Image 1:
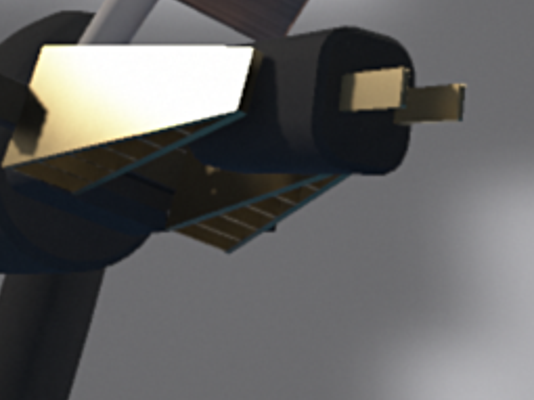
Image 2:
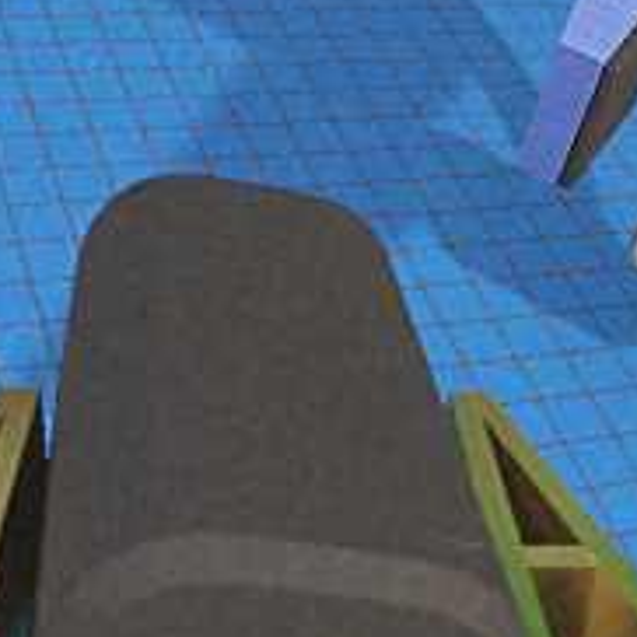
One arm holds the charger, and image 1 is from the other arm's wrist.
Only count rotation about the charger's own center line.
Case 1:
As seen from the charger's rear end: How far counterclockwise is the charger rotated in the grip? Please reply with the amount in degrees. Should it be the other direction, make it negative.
-11.9
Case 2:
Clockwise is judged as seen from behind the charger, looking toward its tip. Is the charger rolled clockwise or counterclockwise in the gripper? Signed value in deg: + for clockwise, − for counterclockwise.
11.9
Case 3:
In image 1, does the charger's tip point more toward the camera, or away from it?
Toward
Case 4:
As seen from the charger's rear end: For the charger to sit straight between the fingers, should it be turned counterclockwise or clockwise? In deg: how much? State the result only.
11.9 deg counterclockwise
